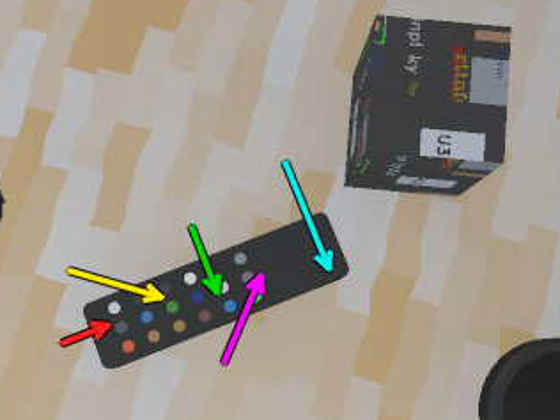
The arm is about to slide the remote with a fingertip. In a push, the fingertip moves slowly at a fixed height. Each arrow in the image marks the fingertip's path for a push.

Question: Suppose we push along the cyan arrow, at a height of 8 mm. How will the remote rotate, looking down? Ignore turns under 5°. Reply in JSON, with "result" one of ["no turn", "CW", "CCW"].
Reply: {"result": "CW"}
